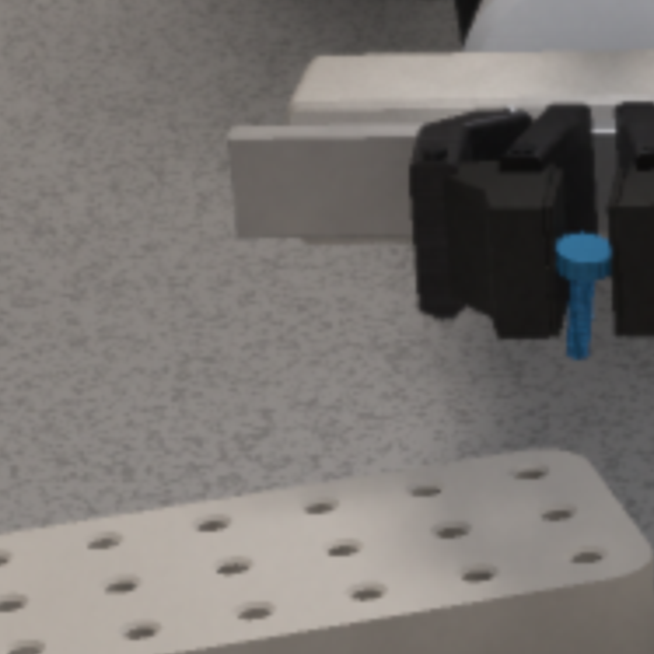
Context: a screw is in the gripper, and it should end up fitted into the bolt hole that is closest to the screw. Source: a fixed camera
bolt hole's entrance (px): (586, 554)
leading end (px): (577, 354)
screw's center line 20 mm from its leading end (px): (585, 249)
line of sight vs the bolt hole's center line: 65°
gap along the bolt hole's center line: 33.8 mm
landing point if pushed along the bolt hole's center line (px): (588, 541)
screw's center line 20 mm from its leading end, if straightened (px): (570, 240)
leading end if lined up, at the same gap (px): (575, 366)
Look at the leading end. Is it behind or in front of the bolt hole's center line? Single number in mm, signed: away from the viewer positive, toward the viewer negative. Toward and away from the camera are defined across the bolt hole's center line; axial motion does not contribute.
5.3
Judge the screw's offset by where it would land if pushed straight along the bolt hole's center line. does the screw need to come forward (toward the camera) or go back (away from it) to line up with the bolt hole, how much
forward, 5.3 mm
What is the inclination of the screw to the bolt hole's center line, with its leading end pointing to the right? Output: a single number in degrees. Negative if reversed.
-6
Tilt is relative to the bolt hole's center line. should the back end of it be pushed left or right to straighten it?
left
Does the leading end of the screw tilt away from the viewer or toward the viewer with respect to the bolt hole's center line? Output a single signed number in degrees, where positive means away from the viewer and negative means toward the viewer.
10
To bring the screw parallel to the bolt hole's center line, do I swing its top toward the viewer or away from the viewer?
away
